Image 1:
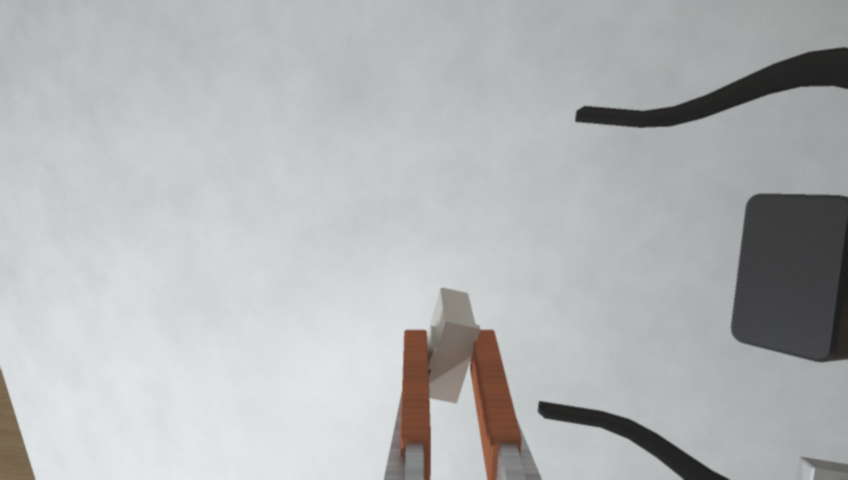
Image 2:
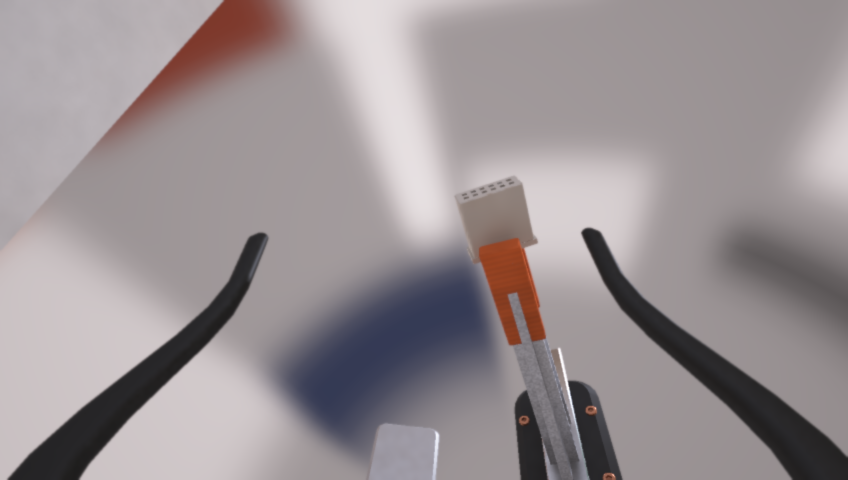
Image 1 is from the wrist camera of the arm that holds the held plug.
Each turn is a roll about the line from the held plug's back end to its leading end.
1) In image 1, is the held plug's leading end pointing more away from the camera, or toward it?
Away
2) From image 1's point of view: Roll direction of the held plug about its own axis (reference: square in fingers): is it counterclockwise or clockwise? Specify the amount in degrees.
14° clockwise
